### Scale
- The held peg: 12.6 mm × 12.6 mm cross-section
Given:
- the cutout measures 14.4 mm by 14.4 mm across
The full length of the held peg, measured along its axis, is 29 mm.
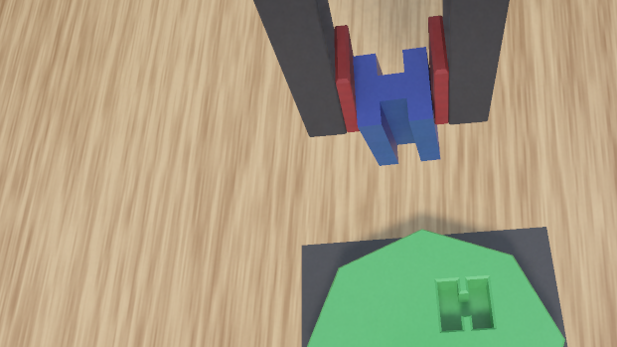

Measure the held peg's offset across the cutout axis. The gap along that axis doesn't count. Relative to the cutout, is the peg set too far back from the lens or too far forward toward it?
Too far back from the lens, 14.4 mm.
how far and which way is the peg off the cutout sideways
13.2 mm left
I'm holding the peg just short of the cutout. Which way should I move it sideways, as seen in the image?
Right.
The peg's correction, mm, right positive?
13.2 mm
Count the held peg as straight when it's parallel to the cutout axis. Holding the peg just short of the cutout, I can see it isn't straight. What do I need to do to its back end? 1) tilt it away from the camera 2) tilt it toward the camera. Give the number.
1
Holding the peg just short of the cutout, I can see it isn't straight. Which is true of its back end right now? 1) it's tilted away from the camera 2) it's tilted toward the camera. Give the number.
2
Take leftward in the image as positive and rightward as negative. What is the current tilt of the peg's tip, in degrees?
-2°
